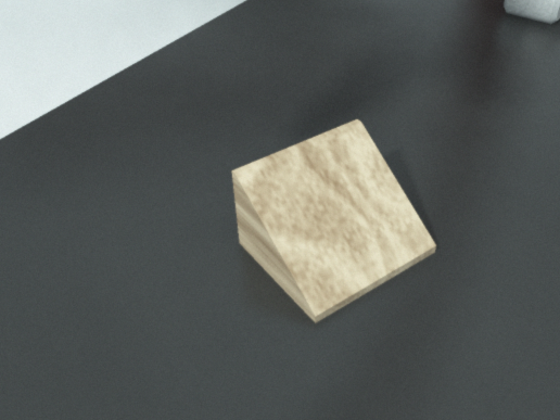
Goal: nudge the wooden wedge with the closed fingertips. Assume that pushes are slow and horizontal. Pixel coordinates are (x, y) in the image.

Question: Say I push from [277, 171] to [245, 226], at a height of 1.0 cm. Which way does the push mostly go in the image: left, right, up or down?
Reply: down

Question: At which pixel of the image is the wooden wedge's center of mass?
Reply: [326, 214]

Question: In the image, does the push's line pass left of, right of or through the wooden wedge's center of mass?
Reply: Left of it

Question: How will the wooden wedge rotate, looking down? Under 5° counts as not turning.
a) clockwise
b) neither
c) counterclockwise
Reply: c
